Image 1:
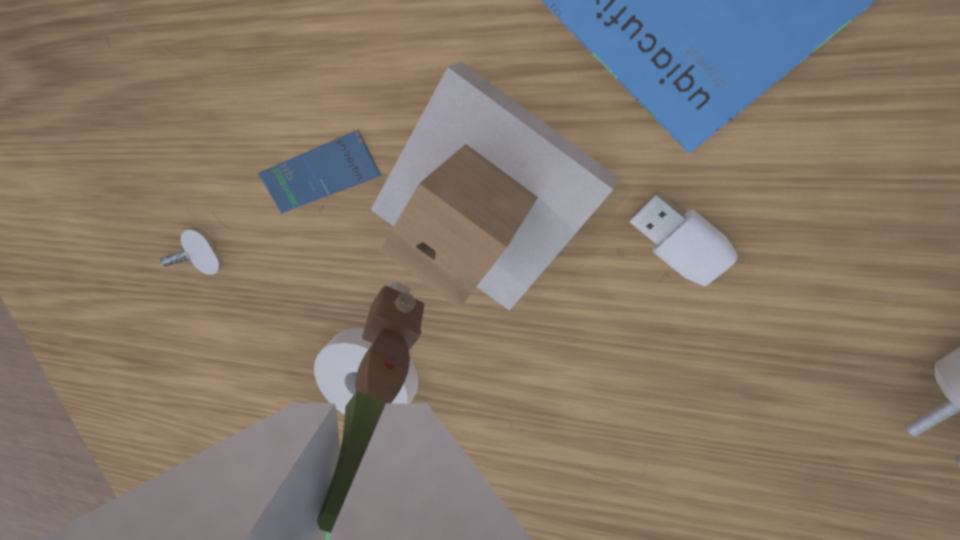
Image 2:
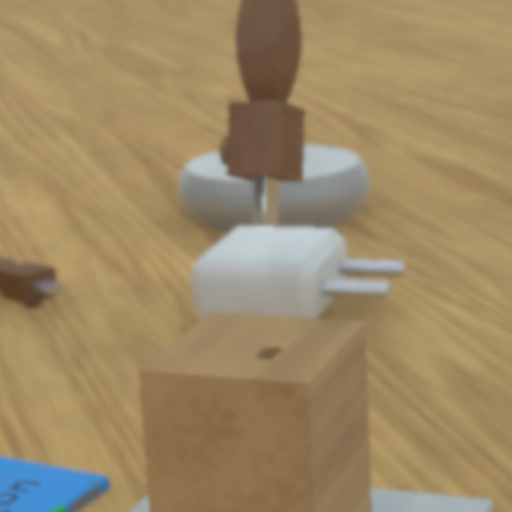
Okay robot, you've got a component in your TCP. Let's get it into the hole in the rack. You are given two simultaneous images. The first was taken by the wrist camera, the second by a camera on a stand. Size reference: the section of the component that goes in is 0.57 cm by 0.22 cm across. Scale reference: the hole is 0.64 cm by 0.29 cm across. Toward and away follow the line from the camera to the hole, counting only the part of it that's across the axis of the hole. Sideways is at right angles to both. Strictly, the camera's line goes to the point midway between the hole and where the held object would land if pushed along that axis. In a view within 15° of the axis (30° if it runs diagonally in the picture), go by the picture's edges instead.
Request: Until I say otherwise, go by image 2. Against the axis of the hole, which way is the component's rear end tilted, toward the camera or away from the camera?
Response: away
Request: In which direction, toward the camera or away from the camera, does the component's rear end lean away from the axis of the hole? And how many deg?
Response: away, 17 degrees
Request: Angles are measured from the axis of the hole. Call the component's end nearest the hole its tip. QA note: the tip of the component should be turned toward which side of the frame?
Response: Right
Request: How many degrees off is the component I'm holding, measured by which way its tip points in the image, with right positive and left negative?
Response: -4°
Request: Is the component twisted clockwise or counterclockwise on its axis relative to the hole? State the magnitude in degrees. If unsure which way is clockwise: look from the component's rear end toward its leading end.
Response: clockwise, 1 degree
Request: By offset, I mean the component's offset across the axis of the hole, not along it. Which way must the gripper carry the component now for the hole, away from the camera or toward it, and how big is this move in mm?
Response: Toward the camera, 1.4 mm.
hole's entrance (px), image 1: [427, 250]
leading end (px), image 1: [401, 287]
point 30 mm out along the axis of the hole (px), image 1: [376, 307]
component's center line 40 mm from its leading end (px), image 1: [371, 420]
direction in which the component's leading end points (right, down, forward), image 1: [0.03, -0.61, 0.79]
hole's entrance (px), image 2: [268, 352]
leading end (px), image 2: [264, 224]
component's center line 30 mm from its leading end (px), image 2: [269, 20]
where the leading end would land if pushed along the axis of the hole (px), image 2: [270, 349]
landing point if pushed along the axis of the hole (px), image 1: [431, 252]
